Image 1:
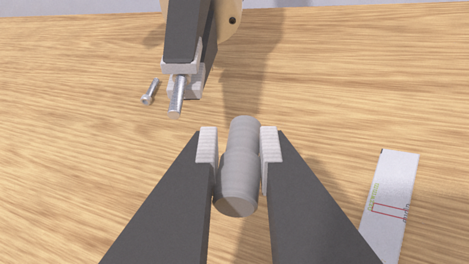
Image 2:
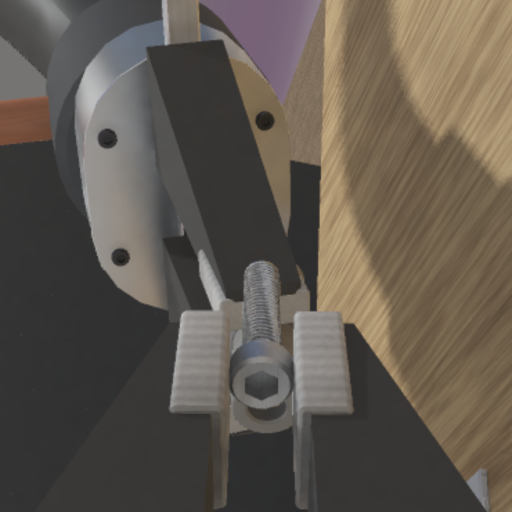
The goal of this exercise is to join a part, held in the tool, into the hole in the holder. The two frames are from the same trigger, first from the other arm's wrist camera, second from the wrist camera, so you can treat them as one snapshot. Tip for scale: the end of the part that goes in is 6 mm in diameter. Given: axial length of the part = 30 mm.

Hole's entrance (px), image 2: (266, 408)
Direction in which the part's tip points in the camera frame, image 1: [-0.04, 0.74, -0.67]
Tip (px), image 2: (261, 275)
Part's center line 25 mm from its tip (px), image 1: (181, 79)
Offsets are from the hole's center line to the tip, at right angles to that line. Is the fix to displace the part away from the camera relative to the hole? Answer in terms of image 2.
Yes
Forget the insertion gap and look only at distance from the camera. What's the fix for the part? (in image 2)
Move it away from the camera.
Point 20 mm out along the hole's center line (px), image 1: (250, 95)
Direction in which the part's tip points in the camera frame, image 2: [0.02, -0.55, 0.83]
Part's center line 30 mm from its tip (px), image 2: (261, 385)
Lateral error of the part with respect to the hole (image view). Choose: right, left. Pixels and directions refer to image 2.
Left
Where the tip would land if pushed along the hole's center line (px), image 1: (172, 119)
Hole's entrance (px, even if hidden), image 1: (245, 125)
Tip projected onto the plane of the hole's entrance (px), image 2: (261, 265)
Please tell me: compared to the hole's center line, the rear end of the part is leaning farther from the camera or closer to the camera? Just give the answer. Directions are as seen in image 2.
Closer
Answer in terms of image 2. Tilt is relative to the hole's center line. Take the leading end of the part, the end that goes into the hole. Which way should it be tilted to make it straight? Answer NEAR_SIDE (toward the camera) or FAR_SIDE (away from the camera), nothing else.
NEAR_SIDE
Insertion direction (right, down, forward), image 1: [-0.12, 0.73, -0.67]
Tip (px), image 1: (173, 115)
